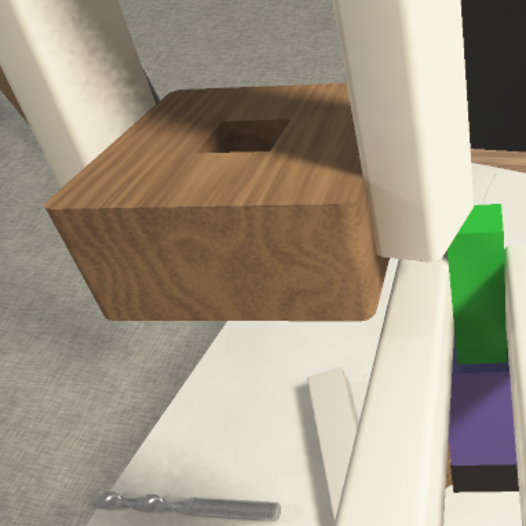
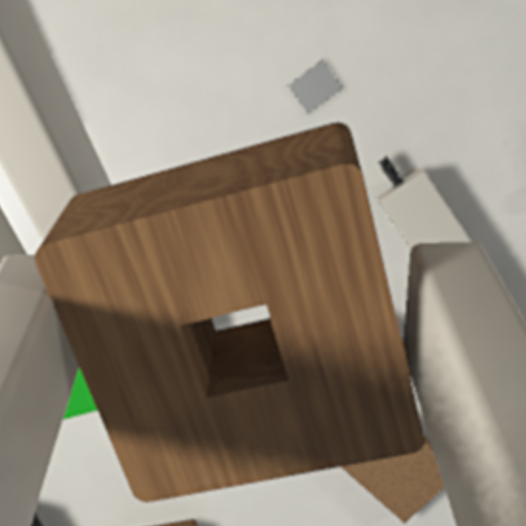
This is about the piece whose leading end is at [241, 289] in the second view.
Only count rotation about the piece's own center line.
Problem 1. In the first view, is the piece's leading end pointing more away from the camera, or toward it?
away
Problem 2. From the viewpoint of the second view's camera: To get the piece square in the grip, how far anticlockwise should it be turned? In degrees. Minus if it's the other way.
-14
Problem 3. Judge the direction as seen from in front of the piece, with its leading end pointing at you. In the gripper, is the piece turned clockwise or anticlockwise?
clockwise
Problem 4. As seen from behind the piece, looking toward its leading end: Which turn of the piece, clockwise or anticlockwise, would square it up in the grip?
clockwise
